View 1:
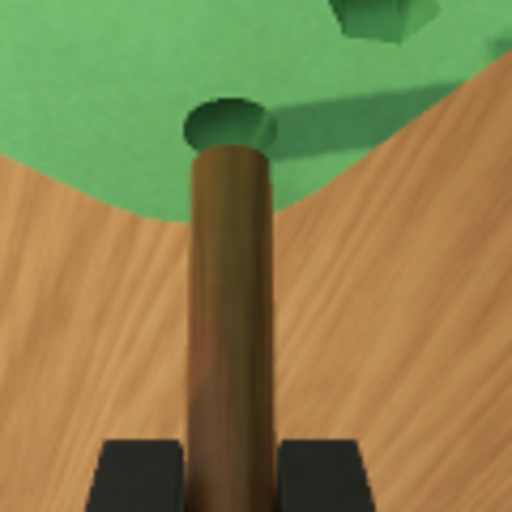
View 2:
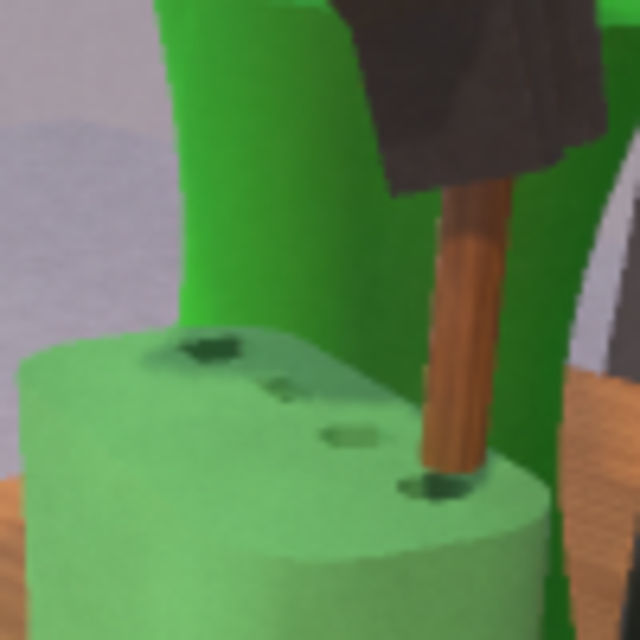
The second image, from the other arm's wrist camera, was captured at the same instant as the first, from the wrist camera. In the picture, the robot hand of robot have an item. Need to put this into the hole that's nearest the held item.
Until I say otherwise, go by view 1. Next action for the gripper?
Tilt the item's back end 2° closer to the camera, pivoting on its tip. Shift the item 0.14 cm closer to the camera. Then push it straight in.
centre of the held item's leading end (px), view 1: (230, 169)
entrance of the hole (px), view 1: (230, 130)
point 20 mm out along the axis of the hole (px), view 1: (230, 352)
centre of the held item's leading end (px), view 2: (451, 462)
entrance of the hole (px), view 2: (435, 487)
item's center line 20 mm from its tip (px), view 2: (472, 246)
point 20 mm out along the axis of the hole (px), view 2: (447, 274)
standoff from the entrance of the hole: 0.27 cm
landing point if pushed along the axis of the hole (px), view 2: (450, 489)
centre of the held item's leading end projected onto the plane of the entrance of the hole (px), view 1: (230, 142)
